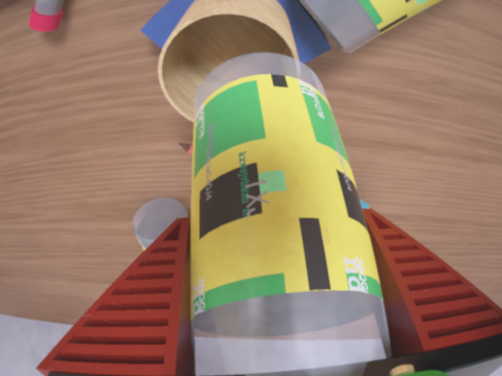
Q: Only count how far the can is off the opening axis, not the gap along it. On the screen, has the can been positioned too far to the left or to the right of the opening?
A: It has been positioned too far to the right.
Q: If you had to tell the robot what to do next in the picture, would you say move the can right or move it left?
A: I'd say move it left.
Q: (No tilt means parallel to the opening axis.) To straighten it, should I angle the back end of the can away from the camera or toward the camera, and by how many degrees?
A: Toward the camera, 7 degrees
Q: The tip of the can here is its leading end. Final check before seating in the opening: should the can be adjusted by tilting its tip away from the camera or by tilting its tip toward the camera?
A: It should be adjusted by tilting its tip 7° away from the camera.
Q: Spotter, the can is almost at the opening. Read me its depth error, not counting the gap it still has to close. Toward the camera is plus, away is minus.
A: -8.8 mm
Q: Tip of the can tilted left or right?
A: Left
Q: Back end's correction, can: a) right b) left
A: b
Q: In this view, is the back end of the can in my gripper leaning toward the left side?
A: No
